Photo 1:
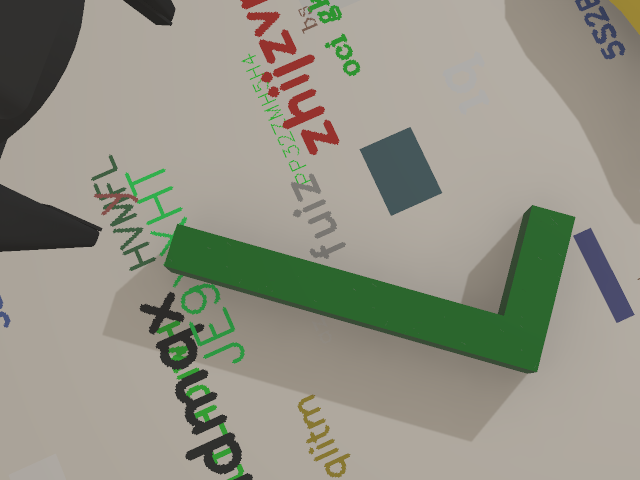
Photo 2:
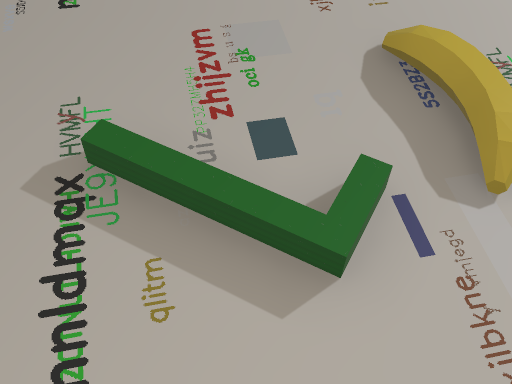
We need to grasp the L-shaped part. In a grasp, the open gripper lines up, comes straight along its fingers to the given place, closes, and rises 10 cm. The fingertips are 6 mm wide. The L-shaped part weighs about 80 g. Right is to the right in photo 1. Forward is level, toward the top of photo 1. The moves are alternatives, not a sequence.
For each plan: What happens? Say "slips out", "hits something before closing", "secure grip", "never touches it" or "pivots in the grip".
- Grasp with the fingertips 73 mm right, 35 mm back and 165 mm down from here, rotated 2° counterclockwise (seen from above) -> secure grip
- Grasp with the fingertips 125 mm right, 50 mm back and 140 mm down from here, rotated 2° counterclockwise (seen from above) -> never touches it
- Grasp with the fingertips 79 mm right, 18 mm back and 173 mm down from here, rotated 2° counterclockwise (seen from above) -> secure grip
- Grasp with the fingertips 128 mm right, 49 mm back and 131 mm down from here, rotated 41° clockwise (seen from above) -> never touches it
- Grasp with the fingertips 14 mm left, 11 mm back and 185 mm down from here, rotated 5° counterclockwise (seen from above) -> hits something before closing
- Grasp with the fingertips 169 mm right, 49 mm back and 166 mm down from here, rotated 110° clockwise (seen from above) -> hits something before closing
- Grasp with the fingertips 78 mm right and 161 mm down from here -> hits something before closing
